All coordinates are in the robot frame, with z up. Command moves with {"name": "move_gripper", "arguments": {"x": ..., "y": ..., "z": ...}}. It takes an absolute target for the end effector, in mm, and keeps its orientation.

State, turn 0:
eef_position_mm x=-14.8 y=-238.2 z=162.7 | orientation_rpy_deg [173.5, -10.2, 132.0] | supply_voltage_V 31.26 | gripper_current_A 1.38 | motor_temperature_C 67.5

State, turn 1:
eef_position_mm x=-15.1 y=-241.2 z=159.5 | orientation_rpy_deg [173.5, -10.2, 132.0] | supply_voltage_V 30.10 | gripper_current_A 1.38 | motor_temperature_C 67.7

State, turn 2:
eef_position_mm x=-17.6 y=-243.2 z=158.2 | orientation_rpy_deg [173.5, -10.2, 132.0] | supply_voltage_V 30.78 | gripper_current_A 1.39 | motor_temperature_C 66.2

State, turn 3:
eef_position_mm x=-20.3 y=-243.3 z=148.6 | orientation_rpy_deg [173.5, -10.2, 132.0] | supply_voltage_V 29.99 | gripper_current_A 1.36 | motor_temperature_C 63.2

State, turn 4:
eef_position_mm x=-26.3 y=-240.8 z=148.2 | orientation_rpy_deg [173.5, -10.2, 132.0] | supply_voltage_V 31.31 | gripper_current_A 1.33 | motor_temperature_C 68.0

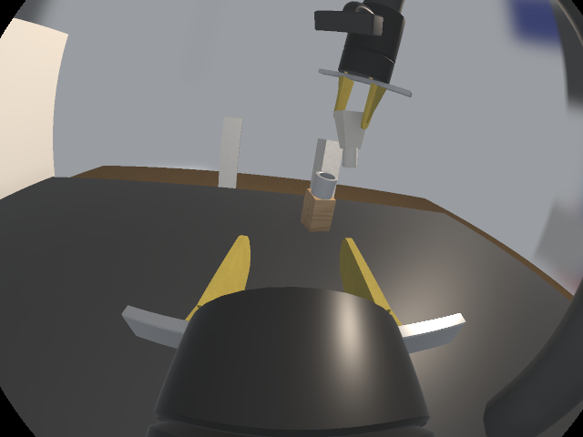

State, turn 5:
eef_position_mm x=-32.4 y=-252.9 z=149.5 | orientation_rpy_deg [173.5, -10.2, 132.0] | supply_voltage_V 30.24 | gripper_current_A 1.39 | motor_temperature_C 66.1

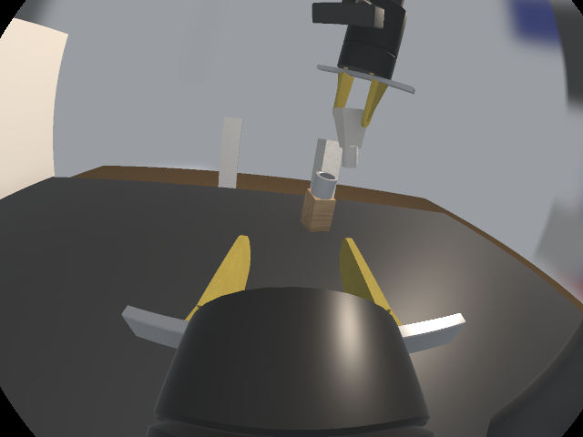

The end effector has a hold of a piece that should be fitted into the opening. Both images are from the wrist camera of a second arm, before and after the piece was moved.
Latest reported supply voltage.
30.24 V

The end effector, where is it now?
x=-32.4 y=-252.9 z=149.5
